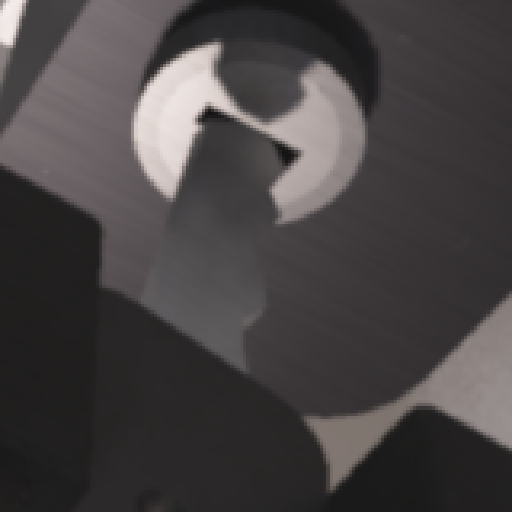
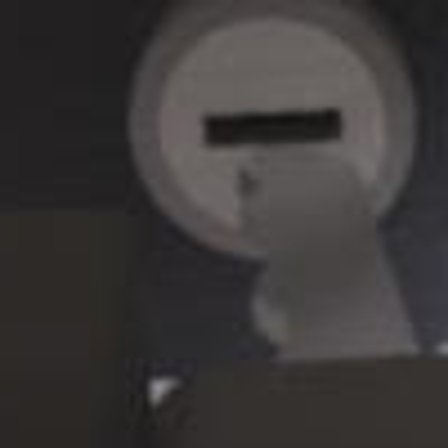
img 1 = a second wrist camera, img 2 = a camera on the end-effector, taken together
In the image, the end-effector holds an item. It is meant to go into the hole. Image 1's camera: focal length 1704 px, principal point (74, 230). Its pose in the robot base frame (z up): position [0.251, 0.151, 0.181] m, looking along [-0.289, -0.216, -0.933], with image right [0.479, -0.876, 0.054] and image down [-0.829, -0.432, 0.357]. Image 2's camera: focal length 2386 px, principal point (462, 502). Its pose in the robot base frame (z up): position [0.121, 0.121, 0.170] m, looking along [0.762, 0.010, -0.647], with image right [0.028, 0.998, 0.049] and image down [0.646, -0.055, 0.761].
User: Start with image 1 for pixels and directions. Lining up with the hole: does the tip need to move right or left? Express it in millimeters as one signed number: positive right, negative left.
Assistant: 0
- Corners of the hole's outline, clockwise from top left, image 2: (201, 114), (341, 107), (343, 141), (205, 148)
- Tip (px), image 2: (280, 159)
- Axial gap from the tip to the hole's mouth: 2 mm
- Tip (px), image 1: (250, 141)
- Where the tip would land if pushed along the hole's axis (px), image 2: (281, 146)
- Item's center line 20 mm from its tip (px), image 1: (215, 277)

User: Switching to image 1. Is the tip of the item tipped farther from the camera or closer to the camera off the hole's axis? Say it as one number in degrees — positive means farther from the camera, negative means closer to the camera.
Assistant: 7
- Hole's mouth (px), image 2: (272, 128)
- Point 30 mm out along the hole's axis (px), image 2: (253, 313)
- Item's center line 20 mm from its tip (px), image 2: (318, 298)
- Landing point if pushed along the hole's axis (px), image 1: (252, 123)
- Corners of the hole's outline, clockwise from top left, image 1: (207, 102), (303, 152), (288, 171), (193, 121)
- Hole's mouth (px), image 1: (248, 137)

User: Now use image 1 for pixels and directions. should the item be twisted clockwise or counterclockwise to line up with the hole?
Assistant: counterclockwise

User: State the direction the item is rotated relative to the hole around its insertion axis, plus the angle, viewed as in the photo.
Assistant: clockwise, 3°

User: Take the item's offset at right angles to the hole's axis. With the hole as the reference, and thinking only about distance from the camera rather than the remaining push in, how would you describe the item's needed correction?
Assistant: Further from the camera

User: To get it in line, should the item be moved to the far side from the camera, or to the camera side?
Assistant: To the far side from the camera, 1 mm.

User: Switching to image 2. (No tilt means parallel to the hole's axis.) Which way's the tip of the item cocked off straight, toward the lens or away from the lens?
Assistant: Toward

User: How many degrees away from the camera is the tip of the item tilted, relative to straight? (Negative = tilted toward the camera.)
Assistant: -3°
